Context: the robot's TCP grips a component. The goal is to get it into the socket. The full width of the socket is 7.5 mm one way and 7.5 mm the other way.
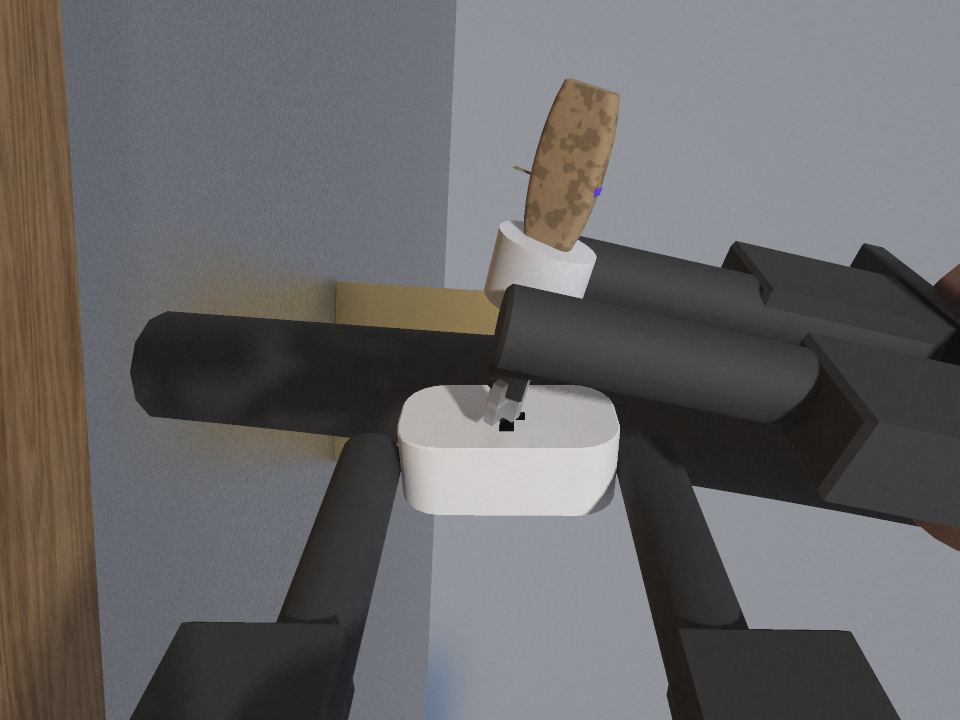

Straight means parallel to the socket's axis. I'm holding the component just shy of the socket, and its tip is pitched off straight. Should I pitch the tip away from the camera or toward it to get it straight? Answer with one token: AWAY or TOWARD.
TOWARD
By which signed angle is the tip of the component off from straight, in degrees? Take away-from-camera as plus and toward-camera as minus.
+6°
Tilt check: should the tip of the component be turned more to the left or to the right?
right
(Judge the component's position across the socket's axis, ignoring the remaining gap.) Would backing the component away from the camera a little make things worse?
No
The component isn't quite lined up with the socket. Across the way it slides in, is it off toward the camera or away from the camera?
toward
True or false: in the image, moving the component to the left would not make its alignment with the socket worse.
False
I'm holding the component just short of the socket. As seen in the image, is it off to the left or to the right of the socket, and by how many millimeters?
To the left, 2.1 mm
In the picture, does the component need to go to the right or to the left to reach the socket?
It needs to go to the right.
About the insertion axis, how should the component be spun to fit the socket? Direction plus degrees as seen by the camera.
CCW 31°
